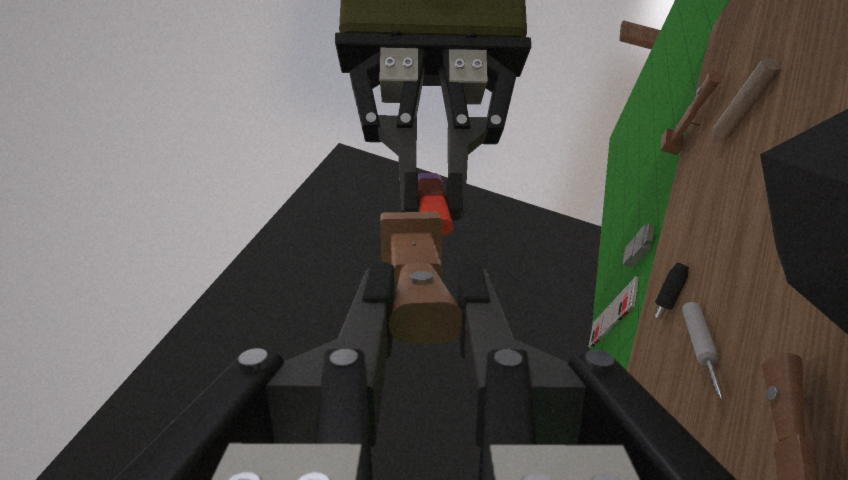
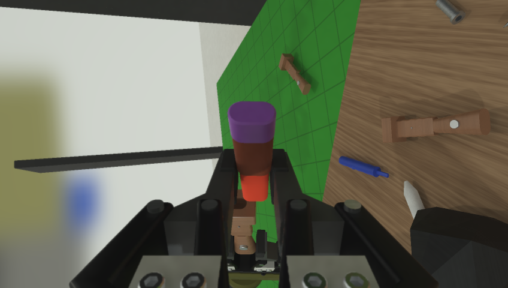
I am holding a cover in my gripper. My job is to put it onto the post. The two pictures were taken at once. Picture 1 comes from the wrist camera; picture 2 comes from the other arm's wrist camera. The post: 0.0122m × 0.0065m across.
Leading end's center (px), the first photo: [410, 232]
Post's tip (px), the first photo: [437, 227]
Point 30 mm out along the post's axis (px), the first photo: [443, 259]
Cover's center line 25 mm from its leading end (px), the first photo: [413, 253]
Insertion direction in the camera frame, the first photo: [-0.04, -0.37, 0.93]
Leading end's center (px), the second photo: [234, 202]
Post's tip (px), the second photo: [255, 194]
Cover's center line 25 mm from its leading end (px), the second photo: [239, 220]
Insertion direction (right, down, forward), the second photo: [-0.02, -0.49, -0.87]
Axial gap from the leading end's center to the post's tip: 9 mm
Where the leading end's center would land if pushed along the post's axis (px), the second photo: [233, 197]
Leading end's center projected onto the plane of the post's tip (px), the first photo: [409, 224]
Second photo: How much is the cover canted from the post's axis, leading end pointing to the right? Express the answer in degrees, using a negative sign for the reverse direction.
-1
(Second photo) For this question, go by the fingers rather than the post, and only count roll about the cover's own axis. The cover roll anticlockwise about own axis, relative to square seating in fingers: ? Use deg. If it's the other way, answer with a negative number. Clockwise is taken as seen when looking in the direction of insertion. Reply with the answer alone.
0
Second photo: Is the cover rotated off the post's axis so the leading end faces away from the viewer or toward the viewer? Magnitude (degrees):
6° away
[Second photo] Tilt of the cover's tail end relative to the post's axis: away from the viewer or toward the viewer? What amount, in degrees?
6° toward
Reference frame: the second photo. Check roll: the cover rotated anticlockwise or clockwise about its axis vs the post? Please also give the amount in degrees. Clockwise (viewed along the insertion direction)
0°
